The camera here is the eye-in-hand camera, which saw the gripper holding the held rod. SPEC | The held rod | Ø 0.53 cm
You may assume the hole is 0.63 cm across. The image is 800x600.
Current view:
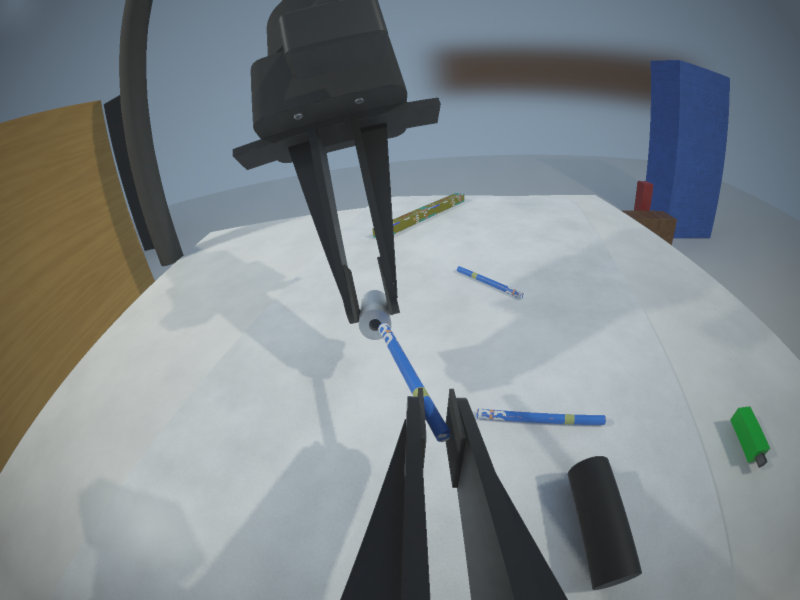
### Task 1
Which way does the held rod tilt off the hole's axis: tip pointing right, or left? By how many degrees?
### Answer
Left, 14°
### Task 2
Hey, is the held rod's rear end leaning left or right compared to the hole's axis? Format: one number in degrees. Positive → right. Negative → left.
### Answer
14
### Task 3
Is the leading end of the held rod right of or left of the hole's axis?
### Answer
Right
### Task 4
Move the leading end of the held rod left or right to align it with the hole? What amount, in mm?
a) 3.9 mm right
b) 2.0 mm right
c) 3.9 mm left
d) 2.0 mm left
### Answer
c
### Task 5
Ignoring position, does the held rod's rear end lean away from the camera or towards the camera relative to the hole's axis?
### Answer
Away
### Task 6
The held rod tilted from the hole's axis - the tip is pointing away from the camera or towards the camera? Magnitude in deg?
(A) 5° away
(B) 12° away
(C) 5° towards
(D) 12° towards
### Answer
D
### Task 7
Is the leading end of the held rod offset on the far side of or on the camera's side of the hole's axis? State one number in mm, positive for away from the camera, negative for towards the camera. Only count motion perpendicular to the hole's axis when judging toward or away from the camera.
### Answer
-1.3
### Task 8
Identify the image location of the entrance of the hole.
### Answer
(375, 325)
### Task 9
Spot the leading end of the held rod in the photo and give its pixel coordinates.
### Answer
(383, 327)
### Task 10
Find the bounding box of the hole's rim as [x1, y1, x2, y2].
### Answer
[368, 319, 381, 331]
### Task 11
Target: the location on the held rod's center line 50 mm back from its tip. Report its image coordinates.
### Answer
(423, 399)
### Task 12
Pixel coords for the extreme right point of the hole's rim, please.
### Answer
(381, 324)
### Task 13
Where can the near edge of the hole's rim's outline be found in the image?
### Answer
(374, 318)
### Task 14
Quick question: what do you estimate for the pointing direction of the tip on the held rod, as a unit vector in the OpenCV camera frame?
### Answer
[-0.32, -0.46, 0.83]
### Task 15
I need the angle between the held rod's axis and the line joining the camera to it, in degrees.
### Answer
36°
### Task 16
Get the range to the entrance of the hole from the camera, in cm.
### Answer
16.9 cm
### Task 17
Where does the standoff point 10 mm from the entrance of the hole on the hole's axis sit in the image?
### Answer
(375, 332)
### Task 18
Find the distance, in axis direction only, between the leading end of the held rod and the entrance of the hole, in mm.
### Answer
6.5 mm
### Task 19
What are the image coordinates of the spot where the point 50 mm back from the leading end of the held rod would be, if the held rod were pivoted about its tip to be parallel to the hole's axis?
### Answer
(387, 382)
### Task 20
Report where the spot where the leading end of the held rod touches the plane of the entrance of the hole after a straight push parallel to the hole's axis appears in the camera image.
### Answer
(383, 322)
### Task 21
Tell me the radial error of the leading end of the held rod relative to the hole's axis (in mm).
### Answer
4.1 mm
